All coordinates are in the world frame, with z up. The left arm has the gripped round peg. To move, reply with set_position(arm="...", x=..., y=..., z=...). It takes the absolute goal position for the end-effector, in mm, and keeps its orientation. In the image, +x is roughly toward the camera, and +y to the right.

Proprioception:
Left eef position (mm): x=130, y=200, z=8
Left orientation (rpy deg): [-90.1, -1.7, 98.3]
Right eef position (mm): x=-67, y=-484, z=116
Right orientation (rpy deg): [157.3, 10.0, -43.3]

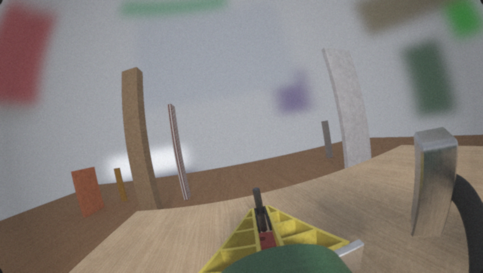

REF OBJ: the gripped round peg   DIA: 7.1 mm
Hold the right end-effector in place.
set_position(arm="right", x=-67, y=-484, z=116)
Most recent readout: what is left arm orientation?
[-90.1, -1.7, 98.3]
